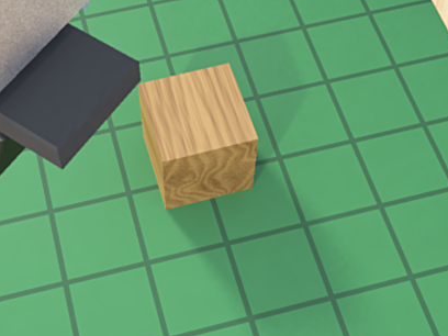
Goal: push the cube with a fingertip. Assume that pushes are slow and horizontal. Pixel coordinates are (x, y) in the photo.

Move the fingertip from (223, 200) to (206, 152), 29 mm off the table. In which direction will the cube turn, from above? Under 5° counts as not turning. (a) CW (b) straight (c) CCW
b
